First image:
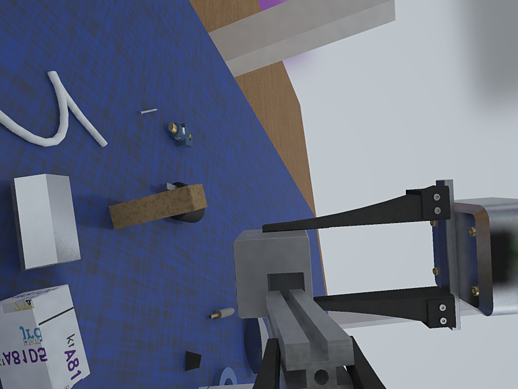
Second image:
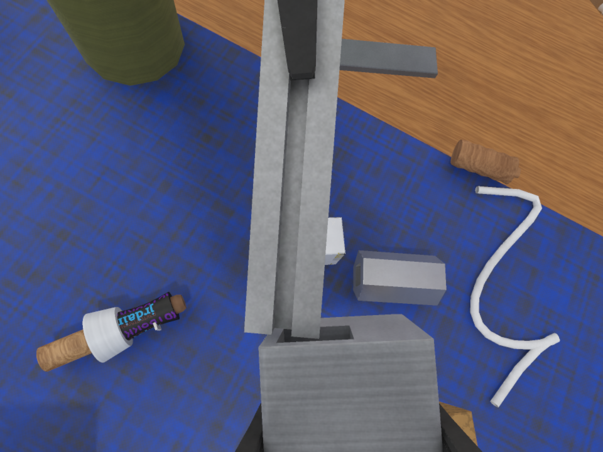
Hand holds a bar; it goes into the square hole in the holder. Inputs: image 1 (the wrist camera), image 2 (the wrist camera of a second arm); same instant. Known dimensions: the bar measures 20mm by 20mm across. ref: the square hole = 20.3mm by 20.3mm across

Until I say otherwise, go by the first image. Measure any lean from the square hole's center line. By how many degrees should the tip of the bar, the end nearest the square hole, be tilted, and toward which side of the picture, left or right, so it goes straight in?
7° to the right
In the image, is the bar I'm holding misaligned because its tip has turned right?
No
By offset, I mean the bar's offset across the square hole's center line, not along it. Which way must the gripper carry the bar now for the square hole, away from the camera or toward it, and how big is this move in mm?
Toward the camera, 8.8 mm.
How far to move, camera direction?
8.8 mm toward the camera.
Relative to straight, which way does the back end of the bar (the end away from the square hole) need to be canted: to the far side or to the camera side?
Far side
